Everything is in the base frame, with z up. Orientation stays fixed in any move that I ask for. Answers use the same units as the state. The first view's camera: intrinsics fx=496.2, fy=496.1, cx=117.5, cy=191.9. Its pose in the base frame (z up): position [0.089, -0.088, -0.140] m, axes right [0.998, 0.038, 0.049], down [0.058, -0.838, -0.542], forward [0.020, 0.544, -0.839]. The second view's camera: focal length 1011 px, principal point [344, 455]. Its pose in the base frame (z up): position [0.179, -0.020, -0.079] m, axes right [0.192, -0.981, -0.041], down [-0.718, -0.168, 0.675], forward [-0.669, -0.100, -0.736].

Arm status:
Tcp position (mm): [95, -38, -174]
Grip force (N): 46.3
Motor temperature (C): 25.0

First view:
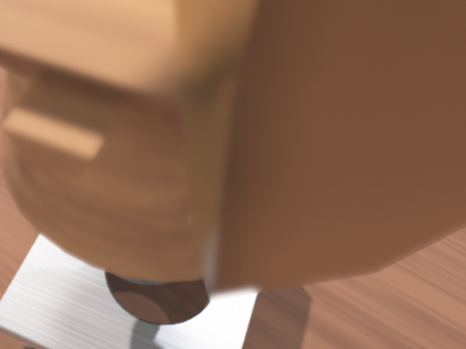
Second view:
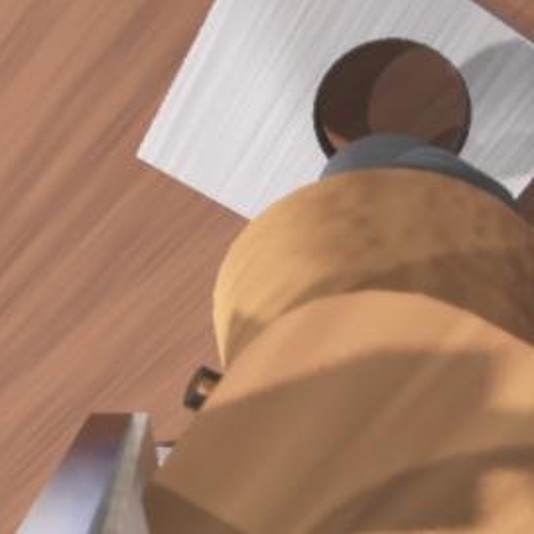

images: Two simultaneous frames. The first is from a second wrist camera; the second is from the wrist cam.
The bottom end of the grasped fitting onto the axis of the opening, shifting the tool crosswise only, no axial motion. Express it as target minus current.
[5, 1, 0]
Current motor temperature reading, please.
25.0 C
